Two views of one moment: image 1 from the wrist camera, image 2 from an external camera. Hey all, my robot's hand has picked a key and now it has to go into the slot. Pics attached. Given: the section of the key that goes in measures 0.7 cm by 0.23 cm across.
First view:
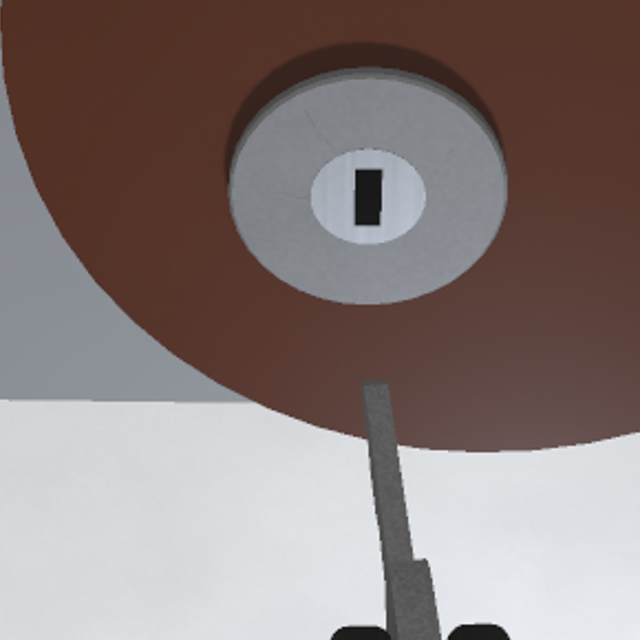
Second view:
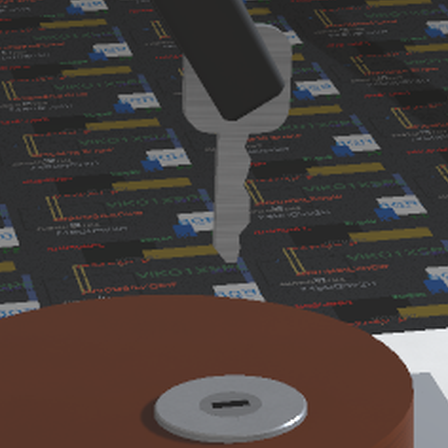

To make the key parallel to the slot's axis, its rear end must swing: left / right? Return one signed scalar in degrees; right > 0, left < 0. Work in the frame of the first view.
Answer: -5
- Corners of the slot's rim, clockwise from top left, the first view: [355, 168], [382, 168], [380, 225], [353, 225]
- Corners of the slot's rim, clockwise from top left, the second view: [210, 403], [247, 399], [250, 405], [213, 408]
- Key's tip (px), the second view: [230, 260]
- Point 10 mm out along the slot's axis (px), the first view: [368, 250]
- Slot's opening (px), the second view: [230, 404]
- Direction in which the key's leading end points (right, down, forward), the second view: [-0.05, 0.94, 0.34]

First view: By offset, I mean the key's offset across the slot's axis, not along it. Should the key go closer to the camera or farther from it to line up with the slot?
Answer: Closer

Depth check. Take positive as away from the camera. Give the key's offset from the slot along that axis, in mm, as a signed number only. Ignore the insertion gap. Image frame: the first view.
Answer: +0.7
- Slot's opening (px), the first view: [368, 197]
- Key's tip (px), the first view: [373, 387]
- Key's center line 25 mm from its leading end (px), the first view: [402, 596]
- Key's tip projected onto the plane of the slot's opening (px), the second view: [233, 403]
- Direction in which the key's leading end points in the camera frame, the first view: [-0.09, -0.69, 0.72]
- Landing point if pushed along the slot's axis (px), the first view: [370, 202]
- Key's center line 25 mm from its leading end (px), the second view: [234, 139]

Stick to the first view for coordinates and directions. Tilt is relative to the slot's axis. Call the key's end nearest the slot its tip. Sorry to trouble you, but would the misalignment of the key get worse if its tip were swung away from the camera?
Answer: No

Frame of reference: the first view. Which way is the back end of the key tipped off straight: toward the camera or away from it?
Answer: The back end is tipped away from the camera.
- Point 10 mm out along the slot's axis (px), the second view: [229, 359]
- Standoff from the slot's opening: 31.5 mm

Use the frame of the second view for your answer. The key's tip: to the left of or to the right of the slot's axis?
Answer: Right

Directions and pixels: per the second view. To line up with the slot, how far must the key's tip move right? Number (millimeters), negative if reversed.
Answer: -0.6
